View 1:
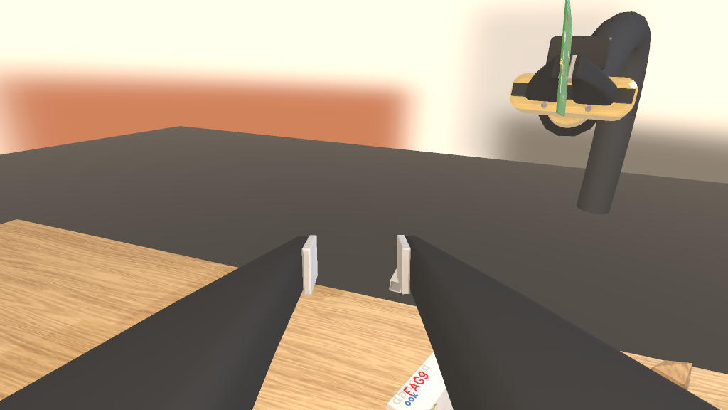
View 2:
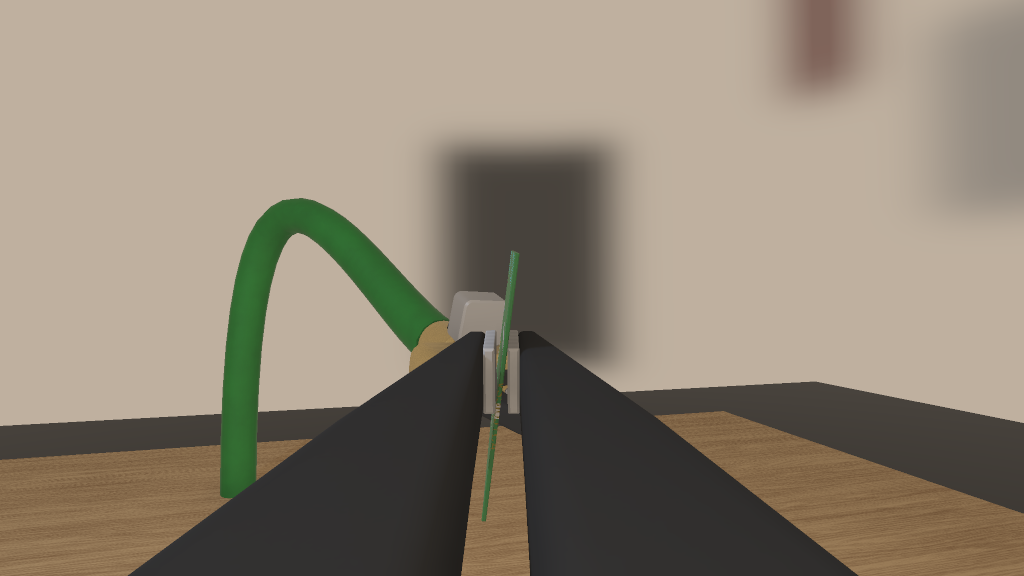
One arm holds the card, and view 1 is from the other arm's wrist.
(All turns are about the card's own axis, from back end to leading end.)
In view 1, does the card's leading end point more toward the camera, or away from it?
Toward
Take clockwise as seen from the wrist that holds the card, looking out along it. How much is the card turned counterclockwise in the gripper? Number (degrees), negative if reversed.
-7
